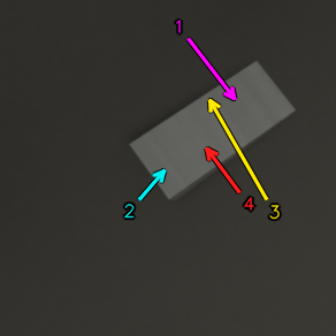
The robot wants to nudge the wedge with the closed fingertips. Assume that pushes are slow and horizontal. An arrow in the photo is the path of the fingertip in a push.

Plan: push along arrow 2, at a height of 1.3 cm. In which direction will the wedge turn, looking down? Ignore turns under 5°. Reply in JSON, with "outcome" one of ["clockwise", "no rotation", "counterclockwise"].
{"outcome": "no rotation"}
